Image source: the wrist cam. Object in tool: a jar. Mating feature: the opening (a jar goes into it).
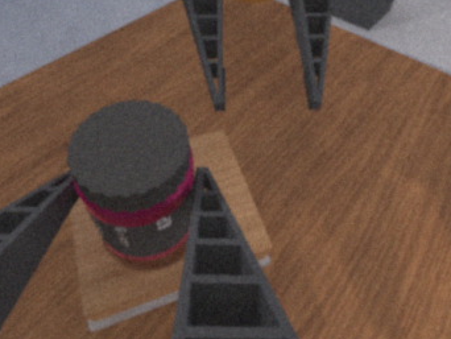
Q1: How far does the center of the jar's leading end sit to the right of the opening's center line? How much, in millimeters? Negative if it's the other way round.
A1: -1.3
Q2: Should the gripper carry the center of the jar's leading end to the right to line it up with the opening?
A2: Yes
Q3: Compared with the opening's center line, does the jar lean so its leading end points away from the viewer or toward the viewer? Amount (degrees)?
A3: 7° toward
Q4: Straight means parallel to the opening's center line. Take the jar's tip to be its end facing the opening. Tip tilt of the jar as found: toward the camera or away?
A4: As found, the tip is tilted 7° toward the camera.
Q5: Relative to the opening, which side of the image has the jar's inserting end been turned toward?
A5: Right
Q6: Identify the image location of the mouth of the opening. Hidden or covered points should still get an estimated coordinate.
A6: [152, 217]
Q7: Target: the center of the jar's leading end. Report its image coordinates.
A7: [149, 214]
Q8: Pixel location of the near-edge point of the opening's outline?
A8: [162, 265]
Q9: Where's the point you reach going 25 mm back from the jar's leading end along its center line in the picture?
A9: [142, 189]
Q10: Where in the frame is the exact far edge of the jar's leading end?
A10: [142, 178]
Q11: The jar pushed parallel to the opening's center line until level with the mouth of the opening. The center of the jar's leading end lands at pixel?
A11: [150, 218]
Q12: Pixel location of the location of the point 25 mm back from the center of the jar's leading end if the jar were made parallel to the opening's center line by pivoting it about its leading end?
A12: [144, 194]
